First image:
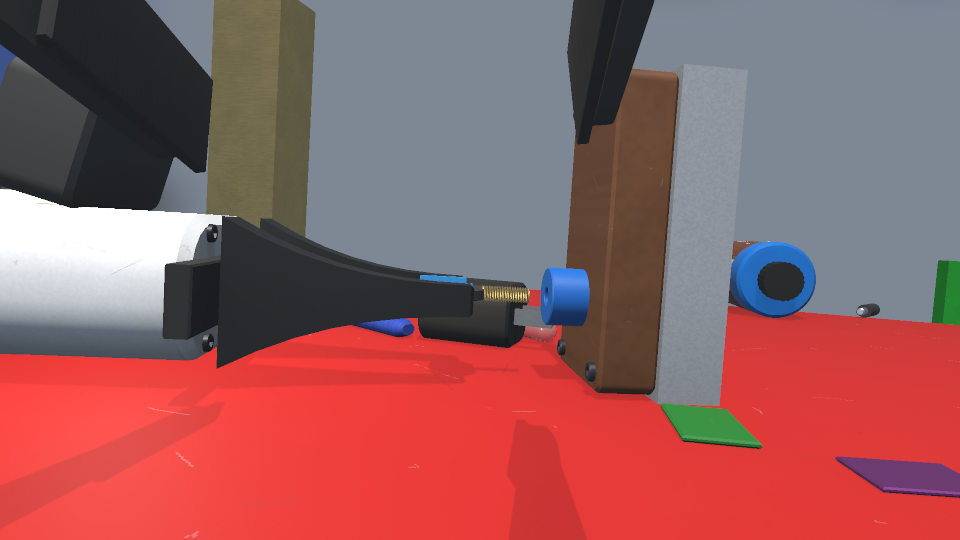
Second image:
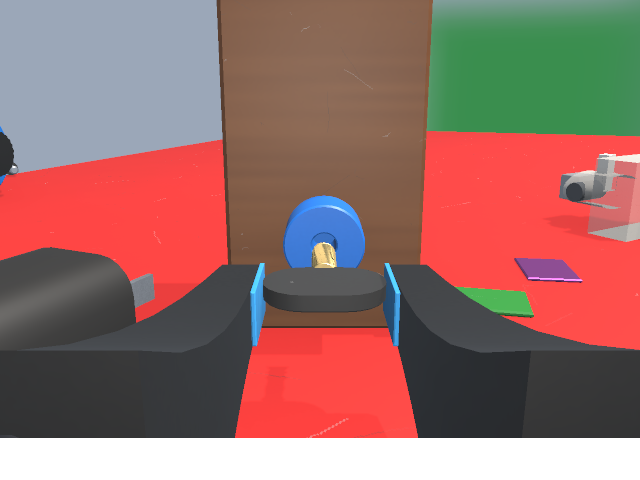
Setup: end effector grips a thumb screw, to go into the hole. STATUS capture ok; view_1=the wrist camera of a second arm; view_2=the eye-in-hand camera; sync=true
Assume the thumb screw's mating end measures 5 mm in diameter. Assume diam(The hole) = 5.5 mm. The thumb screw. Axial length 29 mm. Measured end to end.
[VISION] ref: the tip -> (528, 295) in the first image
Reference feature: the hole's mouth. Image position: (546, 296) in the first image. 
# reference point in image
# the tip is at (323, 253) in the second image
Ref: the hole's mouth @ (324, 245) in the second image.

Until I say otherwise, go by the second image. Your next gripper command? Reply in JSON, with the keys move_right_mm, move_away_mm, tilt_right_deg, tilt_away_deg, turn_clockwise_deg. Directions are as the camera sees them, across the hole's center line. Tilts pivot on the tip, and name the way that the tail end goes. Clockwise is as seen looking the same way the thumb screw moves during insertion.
{"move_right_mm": 0.1, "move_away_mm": -0.1, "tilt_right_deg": 0, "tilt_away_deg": 0, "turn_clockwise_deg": 0}
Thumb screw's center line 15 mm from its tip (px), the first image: (480, 292)
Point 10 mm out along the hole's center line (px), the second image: (324, 258)
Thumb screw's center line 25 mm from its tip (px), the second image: (324, 295)
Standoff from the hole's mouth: 5.6 mm
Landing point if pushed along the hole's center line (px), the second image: (323, 246)
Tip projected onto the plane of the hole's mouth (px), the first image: (546, 296)
